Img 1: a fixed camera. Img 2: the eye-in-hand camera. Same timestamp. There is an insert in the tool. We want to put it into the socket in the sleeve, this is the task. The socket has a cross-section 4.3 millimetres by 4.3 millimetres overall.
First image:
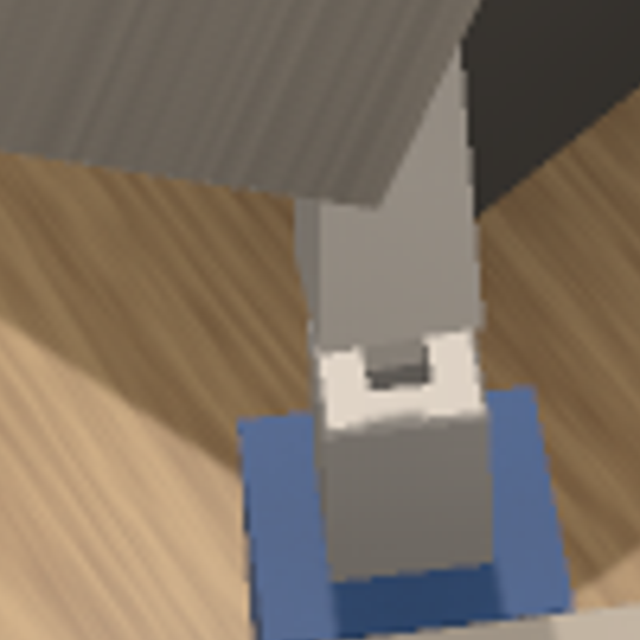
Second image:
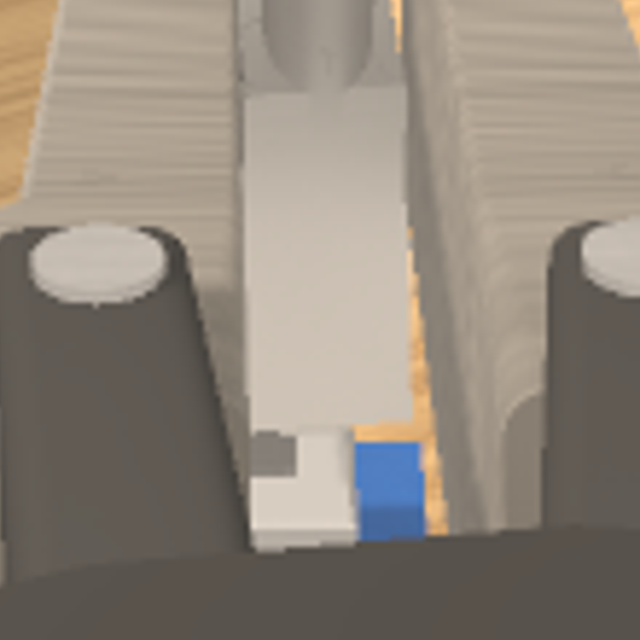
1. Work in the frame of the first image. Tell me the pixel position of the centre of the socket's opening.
(397, 364)

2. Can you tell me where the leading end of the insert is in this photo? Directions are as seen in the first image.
(389, 346)

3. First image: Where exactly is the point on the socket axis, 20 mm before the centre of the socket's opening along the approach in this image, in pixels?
(389, 143)

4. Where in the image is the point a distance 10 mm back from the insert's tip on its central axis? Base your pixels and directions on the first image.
(385, 236)

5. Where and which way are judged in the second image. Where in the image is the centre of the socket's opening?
(259, 445)

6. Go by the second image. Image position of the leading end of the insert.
(310, 406)

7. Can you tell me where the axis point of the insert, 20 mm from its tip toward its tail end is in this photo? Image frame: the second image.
(313, 176)

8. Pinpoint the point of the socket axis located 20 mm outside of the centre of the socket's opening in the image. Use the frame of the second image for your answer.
(258, 223)

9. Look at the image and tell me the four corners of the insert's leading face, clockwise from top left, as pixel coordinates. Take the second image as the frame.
(271, 380), (340, 375), (348, 432), (278, 437)

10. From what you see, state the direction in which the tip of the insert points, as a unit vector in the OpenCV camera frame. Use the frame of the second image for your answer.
[0.03, 0.74, 0.68]

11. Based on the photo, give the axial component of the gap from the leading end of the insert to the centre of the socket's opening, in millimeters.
4.6

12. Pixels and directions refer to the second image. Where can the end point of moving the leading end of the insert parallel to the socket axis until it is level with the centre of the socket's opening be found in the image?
(309, 455)

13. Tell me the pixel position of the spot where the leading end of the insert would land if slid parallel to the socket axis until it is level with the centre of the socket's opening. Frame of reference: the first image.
(391, 396)

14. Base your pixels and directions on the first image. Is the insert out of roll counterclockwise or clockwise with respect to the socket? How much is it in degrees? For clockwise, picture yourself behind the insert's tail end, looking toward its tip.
4 degrees counterclockwise

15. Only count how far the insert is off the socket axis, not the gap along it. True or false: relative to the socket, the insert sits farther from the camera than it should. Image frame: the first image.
False

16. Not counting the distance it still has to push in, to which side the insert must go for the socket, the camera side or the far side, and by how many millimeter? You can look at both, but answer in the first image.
To the far side, 2.9 mm.

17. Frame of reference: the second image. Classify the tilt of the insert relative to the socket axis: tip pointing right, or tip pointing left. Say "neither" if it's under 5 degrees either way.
neither
